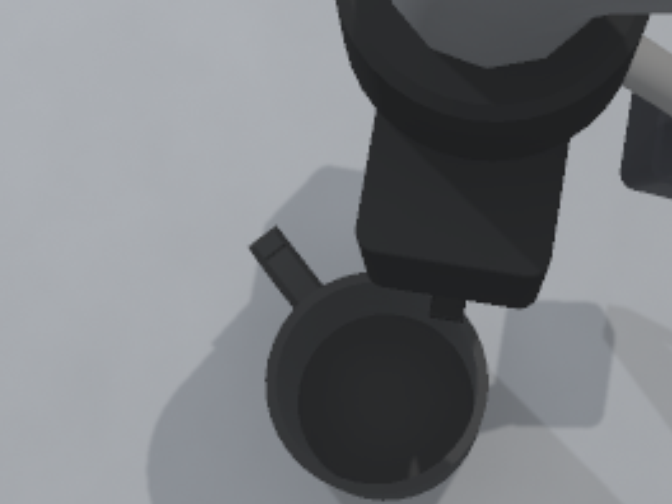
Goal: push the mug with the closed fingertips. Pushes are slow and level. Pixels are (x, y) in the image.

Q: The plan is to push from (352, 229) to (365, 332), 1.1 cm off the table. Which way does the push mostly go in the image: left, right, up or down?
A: down

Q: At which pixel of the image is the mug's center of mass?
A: (371, 379)

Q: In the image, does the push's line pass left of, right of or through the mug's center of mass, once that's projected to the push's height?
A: Through it

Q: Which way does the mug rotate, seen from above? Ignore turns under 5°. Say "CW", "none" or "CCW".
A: none
